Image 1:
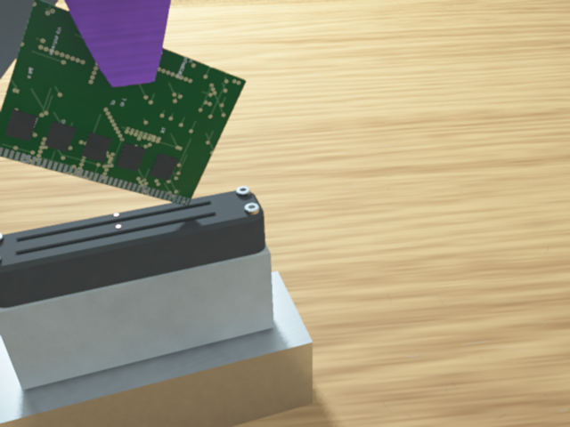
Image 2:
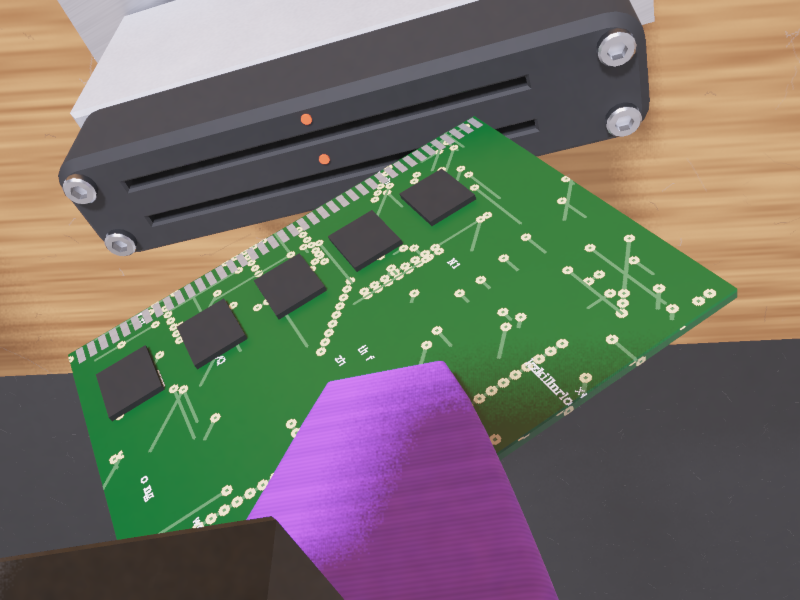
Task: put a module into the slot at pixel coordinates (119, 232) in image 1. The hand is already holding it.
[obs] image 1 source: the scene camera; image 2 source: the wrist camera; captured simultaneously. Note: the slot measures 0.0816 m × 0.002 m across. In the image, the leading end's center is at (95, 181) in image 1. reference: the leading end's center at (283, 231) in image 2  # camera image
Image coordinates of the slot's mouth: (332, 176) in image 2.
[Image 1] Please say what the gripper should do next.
Swing the module's tail end 29° left, pivoting on its leading end. Shift the module 4.9 mm right and 6.8 mm towards the camera. Then guide it straight in.
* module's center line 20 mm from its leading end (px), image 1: (112, 138)
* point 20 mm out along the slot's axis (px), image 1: (110, 192)
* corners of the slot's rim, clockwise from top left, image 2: (154, 216), (526, 123), (528, 131), (158, 223)
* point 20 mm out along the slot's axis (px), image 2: (325, 242)
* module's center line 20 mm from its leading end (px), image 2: (329, 291)
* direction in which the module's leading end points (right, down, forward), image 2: [-0.47, -0.52, 0.71]
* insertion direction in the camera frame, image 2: [0.00, -0.71, 0.70]
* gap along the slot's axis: 22.6 mm
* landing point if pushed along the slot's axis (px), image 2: (295, 155)
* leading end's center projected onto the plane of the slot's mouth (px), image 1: (105, 226)
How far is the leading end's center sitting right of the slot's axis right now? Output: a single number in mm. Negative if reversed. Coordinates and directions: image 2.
-7.6
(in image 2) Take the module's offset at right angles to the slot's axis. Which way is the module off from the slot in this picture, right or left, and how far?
Left, 7.6 mm
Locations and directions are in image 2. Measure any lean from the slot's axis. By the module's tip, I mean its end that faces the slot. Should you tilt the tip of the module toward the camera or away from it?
toward
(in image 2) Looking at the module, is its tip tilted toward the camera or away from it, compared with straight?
away
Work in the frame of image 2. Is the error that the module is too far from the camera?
No
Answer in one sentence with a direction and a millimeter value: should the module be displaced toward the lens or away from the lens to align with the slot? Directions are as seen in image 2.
It should be displaced 3.5 mm away from the lens.
